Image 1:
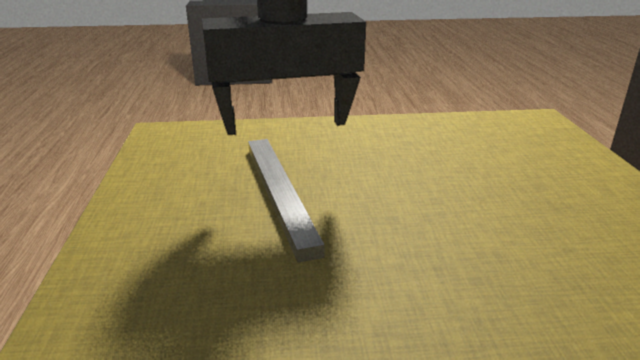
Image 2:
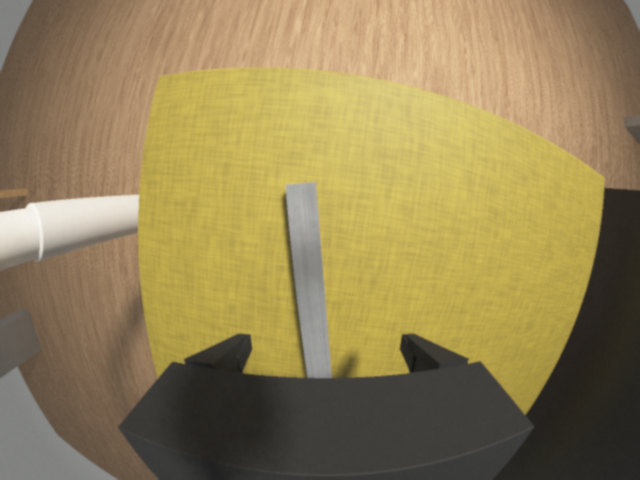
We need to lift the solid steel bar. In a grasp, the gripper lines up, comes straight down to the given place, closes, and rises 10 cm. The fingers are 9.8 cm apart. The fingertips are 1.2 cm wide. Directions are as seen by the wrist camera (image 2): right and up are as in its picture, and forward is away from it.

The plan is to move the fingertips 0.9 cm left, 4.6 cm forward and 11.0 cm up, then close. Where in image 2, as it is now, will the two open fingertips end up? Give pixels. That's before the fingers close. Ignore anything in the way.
(254, 187) and (374, 186)

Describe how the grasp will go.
It swings in the fingers, since they grip too far from its center of mass.

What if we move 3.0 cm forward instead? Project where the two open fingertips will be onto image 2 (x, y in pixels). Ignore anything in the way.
(261, 327) and (388, 327)

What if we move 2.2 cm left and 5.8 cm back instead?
(179, 380) and (390, 394)

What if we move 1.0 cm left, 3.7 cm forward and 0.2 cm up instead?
(251, 321) and (374, 323)

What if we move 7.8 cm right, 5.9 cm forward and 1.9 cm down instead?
(357, 336) and (455, 328)

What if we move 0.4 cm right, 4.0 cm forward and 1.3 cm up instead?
(268, 307) and (391, 307)

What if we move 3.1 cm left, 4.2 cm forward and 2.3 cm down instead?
(232, 344) and (347, 348)

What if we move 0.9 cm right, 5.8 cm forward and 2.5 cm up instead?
(278, 289) and (391, 288)

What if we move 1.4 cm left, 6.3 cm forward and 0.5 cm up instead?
(254, 308) and (364, 310)
